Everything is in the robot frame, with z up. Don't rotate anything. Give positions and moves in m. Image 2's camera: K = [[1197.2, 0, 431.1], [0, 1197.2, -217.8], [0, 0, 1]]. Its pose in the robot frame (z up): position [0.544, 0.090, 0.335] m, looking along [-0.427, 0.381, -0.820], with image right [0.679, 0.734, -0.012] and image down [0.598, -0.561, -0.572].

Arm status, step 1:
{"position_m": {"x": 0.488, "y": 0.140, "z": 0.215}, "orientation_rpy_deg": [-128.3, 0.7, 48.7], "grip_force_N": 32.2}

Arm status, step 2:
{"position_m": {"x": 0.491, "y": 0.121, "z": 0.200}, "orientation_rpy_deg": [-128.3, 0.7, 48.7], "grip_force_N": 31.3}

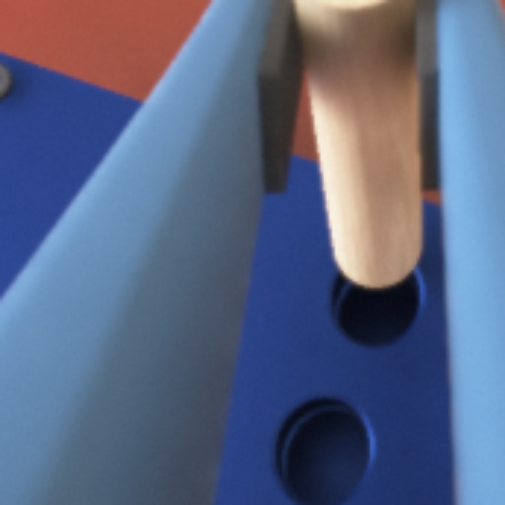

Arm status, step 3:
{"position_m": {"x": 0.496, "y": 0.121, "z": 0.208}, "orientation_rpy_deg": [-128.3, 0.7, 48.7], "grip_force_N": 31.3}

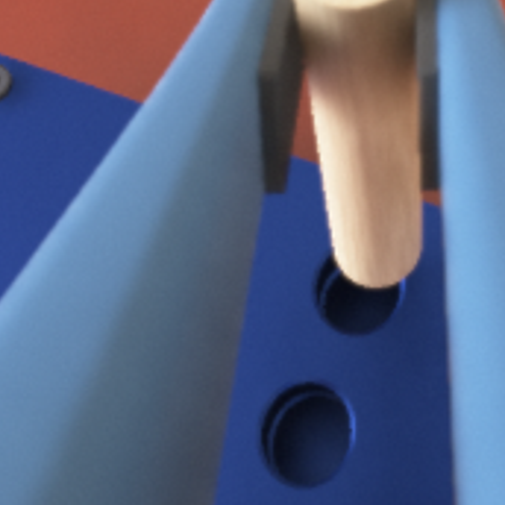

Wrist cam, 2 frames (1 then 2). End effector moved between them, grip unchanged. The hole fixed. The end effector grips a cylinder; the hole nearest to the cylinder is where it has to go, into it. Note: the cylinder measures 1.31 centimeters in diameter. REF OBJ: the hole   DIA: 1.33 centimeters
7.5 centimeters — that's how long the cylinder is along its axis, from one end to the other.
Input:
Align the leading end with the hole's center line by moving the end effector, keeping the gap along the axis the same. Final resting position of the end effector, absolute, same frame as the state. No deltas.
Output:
{"x": 0.496, "y": 0.116, "z": 0.208}
